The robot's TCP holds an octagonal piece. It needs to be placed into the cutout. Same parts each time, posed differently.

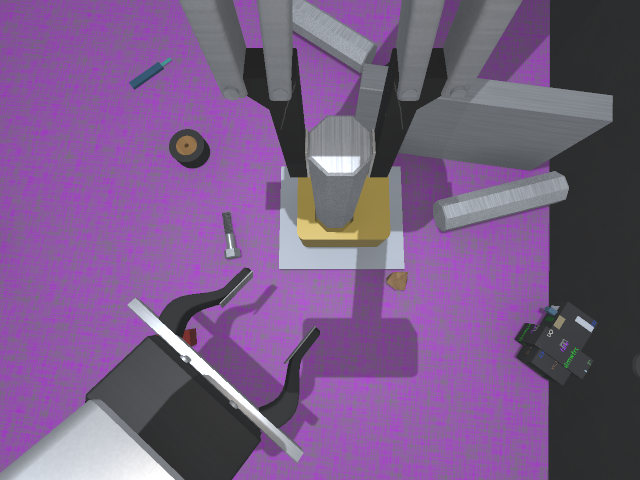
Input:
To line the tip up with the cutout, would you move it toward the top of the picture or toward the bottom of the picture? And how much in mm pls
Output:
0.0 mm
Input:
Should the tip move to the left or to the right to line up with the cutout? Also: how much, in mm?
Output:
0.0 mm
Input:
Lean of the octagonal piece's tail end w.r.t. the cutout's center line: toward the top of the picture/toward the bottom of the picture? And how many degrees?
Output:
0.0°
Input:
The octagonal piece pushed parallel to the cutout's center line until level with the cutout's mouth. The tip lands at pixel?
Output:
[334, 212]

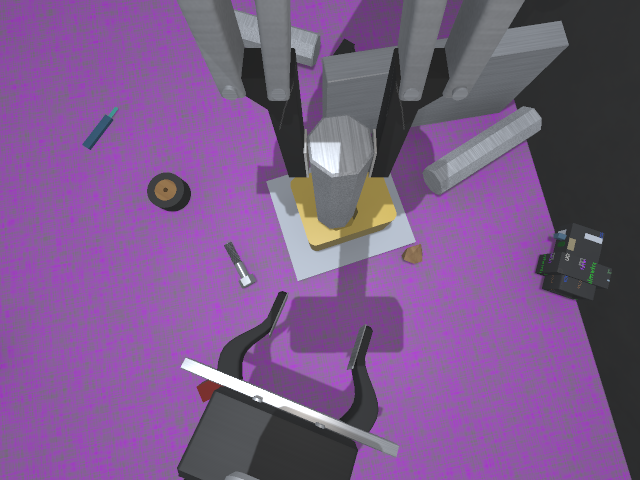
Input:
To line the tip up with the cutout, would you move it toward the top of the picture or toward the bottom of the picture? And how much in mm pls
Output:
up, 1.7 mm
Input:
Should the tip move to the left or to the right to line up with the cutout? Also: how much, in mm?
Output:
right, 2.5 mm
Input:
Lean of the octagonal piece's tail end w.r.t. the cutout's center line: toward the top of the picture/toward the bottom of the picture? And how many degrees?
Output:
up, 1.3°
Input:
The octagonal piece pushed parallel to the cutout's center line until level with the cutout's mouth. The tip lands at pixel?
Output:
[334, 212]
